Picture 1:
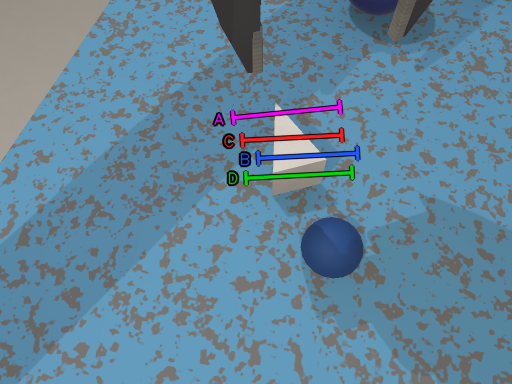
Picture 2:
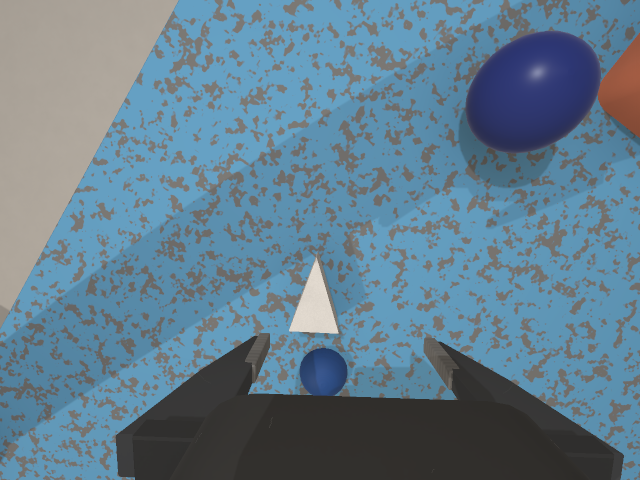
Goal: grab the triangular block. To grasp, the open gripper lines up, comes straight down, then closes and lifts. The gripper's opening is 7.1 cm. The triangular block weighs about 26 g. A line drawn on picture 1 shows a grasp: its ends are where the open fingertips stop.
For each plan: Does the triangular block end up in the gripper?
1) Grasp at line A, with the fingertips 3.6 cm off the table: No
